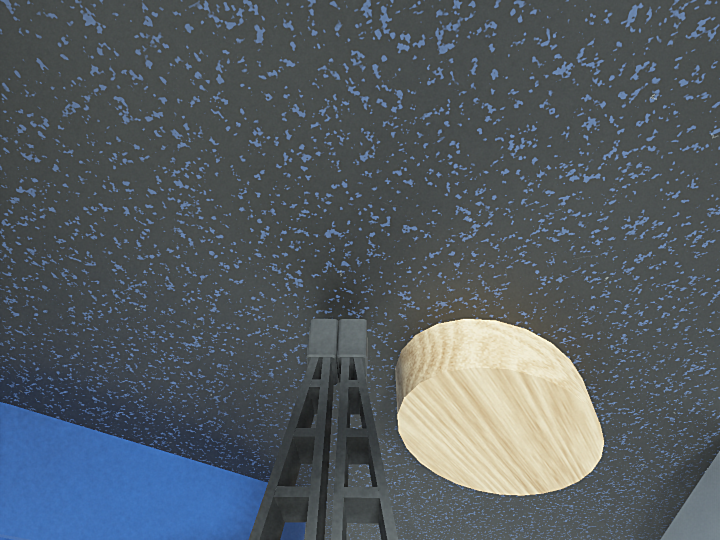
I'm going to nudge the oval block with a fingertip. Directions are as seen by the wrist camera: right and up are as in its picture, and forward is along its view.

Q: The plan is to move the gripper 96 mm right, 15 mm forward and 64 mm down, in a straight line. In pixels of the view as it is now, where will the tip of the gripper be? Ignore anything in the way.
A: (608, 504)

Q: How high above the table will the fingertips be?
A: 38 mm

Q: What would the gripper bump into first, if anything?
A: The oval block

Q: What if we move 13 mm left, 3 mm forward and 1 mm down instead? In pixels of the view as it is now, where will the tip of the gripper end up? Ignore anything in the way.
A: (302, 336)

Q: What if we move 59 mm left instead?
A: (158, 333)
